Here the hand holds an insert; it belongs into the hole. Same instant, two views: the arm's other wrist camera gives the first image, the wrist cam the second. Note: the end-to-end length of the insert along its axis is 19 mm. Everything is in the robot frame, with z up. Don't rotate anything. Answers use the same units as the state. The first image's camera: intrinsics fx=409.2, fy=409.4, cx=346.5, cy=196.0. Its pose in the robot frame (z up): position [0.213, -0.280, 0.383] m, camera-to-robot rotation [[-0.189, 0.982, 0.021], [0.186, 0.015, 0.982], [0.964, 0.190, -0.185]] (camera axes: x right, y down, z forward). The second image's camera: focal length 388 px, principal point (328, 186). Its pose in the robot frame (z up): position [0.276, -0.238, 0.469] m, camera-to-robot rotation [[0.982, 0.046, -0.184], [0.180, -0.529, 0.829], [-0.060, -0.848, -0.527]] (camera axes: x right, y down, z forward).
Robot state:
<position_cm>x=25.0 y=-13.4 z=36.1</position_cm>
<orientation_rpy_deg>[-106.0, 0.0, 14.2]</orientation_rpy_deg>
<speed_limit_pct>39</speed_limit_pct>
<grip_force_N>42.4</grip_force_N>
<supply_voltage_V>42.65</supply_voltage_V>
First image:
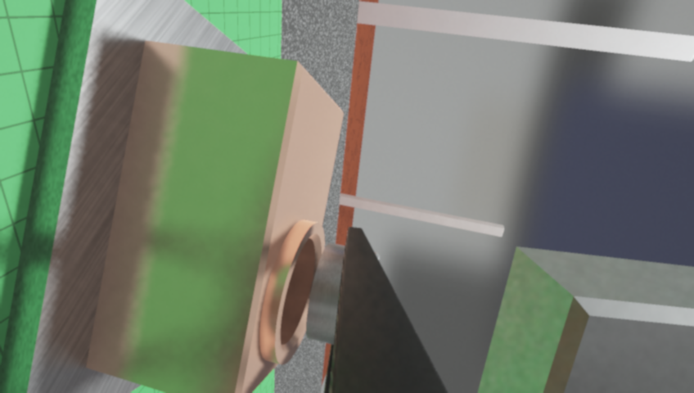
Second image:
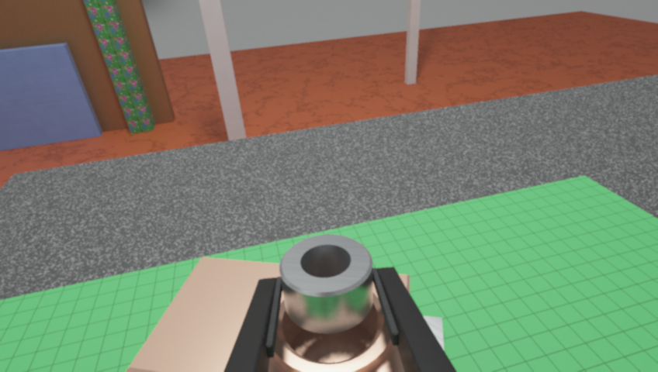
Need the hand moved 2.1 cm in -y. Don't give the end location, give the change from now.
x=0.0 y=-2.1 z=0.0
